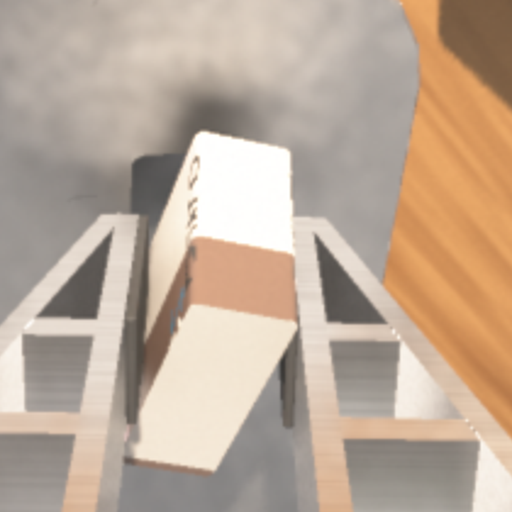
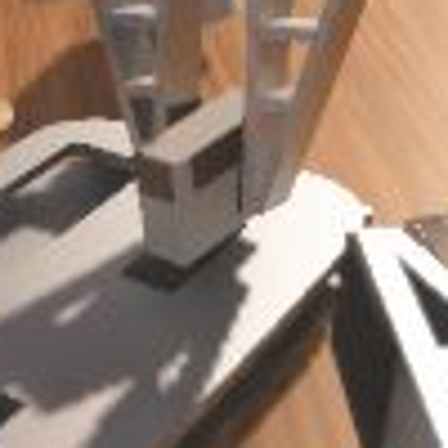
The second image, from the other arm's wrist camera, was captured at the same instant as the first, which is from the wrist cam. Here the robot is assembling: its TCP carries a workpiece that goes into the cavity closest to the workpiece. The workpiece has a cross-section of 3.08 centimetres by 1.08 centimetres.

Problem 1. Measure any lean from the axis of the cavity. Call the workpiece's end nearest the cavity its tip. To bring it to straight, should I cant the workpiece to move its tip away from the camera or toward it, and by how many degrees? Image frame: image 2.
Tip toward the camera, 3°

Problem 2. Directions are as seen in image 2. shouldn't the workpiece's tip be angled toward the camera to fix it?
yes

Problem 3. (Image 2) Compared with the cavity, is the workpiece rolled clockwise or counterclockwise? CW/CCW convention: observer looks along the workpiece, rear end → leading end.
clockwise

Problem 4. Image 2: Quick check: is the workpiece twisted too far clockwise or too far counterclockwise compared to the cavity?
clockwise

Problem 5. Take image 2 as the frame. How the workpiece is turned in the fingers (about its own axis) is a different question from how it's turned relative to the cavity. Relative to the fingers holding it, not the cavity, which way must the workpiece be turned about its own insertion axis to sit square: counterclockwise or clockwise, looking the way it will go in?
Counterclockwise

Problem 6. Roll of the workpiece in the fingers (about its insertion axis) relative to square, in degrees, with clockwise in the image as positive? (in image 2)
15°

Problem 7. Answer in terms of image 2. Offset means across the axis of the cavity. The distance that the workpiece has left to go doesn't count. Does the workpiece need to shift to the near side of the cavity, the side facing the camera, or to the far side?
near
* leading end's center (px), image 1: (206, 227)
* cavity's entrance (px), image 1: (180, 253)
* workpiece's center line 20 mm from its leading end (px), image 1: (202, 380)
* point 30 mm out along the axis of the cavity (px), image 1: (209, 471)
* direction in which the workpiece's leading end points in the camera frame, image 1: [0.01, -0.64, 0.77]
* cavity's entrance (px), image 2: (186, 248)
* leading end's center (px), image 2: (216, 221)
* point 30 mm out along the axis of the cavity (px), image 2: (195, 111)
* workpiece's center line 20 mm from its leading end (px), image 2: (205, 134)
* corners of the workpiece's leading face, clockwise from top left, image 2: (144, 250), (244, 180), (285, 193), (185, 267)
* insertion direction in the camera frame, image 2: [-0.01, 0.95, 0.33]
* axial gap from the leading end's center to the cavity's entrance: 3.3 mm
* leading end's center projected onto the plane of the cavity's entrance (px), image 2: (215, 236)
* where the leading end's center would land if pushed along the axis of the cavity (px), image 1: (203, 207)
